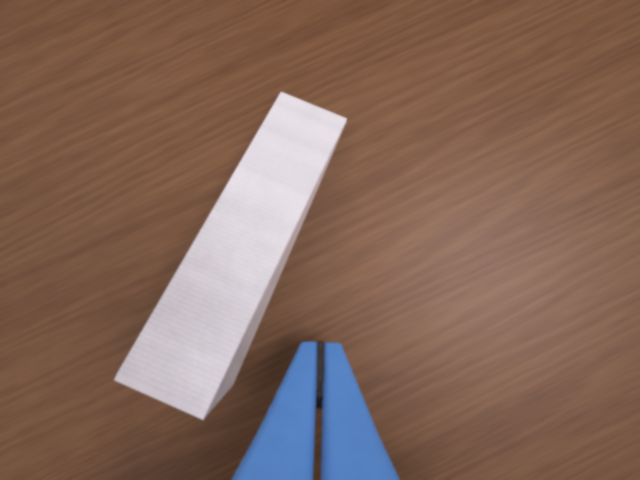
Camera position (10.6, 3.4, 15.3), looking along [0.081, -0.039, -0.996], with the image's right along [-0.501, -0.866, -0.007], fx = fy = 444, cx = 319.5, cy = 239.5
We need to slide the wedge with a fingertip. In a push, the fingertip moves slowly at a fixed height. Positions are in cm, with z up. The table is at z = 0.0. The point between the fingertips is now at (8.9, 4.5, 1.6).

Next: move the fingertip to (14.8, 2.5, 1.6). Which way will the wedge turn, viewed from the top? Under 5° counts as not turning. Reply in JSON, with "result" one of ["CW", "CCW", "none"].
{"result": "CCW"}

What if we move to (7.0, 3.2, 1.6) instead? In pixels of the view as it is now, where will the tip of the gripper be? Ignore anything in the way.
(389, 380)
